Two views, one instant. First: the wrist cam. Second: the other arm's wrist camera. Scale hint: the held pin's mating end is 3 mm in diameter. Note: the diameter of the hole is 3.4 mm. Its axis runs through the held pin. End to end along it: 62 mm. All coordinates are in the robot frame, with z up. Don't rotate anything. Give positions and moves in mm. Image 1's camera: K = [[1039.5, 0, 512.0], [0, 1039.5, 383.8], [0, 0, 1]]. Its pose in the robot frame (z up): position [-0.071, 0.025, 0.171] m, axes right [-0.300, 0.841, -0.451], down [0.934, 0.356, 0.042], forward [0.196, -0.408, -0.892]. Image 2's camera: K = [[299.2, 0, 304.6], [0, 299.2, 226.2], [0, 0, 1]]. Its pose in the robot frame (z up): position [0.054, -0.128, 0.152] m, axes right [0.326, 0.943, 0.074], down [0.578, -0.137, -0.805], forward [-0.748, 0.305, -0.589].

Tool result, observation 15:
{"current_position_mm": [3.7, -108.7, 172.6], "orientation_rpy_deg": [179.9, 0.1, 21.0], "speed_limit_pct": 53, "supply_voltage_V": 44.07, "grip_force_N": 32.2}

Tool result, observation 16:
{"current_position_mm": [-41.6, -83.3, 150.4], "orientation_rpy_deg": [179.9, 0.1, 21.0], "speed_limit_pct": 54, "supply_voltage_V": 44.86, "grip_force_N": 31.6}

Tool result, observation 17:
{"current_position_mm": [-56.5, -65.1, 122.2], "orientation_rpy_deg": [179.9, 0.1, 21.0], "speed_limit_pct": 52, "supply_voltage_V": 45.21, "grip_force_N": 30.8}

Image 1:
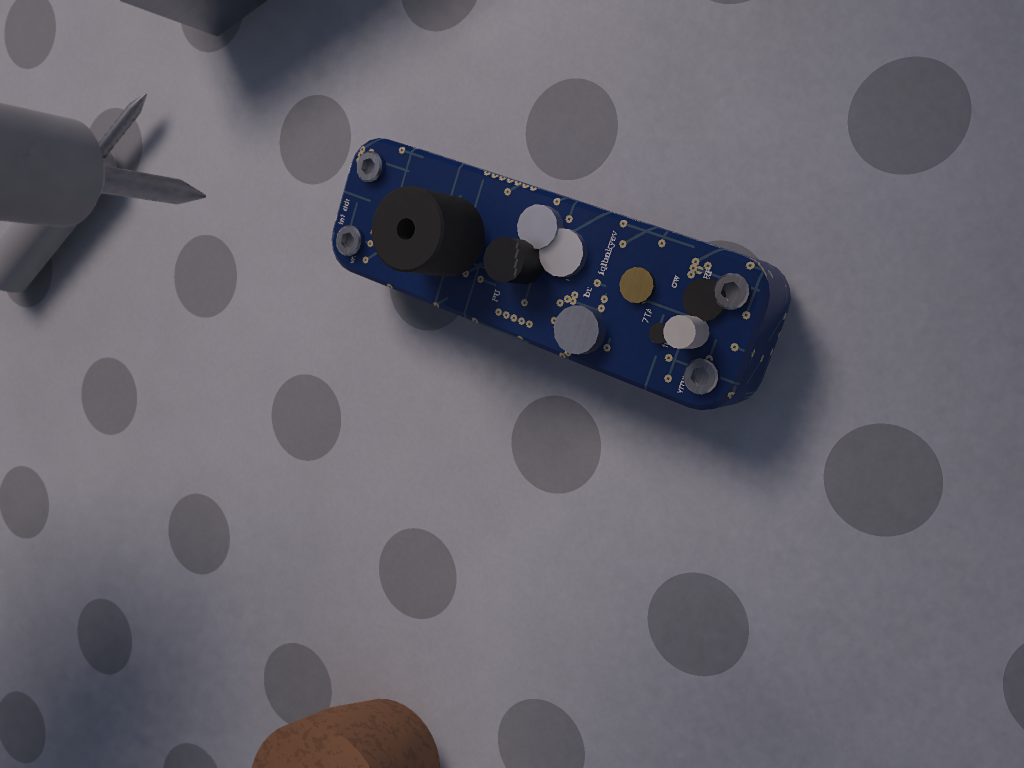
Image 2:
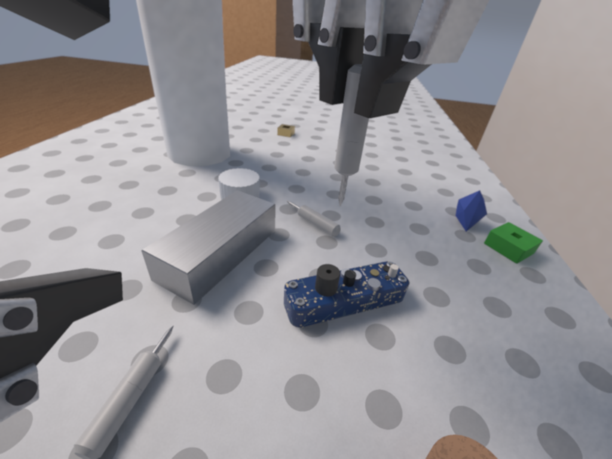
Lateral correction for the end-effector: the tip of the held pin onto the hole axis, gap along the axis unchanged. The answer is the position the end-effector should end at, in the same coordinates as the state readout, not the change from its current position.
[-56.6, -65.2, 122.2]

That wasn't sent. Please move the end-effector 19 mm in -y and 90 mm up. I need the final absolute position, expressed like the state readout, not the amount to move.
[-56.5, -84.1, 212.2]

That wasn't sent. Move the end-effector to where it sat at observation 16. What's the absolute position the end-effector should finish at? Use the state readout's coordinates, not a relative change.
[-41.6, -83.3, 150.4]
